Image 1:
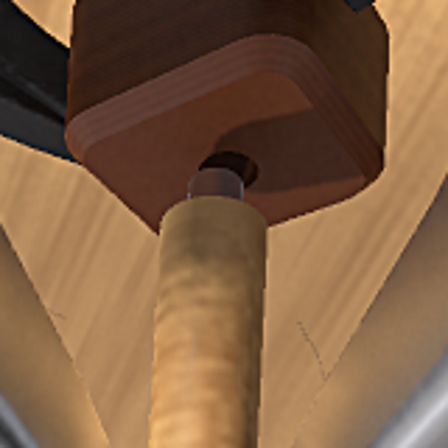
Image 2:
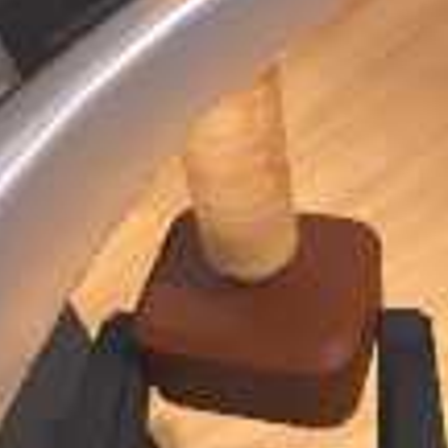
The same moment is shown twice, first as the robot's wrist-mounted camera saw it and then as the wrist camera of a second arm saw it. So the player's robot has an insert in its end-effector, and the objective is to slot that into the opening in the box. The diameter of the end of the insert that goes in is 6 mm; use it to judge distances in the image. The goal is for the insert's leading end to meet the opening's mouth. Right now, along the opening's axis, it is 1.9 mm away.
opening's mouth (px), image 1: (228, 171)
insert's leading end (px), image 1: (216, 184)
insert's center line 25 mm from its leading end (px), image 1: (205, 407)
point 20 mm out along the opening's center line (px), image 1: (220, 348)
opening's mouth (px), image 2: (253, 269)
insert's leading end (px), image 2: (255, 267)
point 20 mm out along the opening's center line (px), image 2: (233, 158)
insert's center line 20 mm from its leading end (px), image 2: (234, 153)
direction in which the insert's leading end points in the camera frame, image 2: [0.02, 0.55, 0.83]
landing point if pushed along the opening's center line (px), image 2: (257, 276)
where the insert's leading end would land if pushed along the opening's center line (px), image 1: (217, 168)
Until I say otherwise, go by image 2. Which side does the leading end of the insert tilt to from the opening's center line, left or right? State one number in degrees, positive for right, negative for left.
0
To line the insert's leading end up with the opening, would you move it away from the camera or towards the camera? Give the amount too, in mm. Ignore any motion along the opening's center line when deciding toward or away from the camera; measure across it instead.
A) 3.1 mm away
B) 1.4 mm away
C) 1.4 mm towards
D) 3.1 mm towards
B
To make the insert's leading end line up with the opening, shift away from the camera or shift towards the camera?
away
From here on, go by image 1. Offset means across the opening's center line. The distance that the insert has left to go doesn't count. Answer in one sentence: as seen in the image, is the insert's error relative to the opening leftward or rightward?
Its error is leftward.
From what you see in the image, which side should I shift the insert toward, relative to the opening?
The right
